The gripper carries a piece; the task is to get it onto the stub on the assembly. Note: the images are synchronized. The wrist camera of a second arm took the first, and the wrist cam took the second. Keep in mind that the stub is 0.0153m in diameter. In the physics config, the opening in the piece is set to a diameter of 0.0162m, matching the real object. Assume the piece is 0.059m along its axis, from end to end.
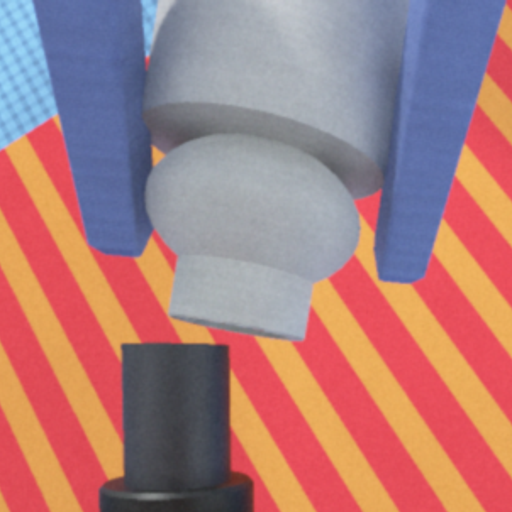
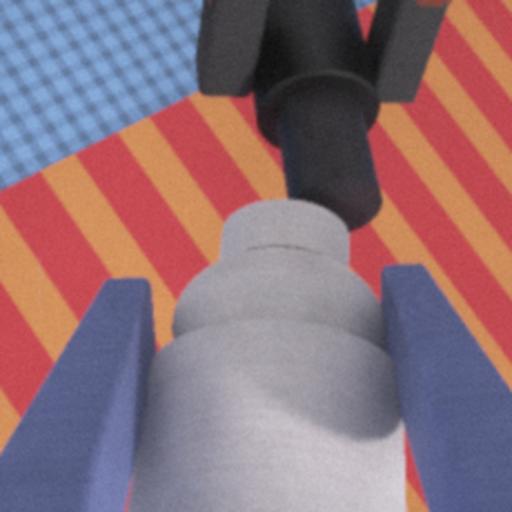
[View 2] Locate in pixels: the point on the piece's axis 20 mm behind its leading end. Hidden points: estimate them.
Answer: x=278, y=345
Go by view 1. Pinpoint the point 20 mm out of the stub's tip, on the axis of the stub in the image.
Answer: x=174, y=207
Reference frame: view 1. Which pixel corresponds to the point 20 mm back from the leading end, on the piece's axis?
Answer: x=258, y=200
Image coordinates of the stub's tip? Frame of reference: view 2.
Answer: x=336, y=207
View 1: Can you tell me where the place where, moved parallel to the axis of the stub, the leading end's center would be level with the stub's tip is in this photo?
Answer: x=237, y=345
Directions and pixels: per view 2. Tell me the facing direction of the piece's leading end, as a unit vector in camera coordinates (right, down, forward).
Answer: [0.01, -0.79, 0.62]
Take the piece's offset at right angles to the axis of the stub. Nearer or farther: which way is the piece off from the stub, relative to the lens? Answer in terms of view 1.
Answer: Farther
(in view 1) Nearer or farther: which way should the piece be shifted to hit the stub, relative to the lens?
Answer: Nearer
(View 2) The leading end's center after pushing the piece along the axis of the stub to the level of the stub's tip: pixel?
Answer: x=284, y=224
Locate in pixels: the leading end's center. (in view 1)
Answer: x=237, y=329
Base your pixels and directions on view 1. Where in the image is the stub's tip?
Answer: x=176, y=344
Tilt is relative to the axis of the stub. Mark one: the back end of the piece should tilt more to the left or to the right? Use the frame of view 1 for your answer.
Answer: left
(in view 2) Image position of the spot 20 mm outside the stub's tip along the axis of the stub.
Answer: x=356, y=313
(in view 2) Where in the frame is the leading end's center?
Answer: x=285, y=236
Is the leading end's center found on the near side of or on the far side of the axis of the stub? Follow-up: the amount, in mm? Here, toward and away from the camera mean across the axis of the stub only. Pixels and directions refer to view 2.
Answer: 1.9 mm to the far side
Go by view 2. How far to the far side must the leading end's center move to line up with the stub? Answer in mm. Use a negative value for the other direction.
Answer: -1.9
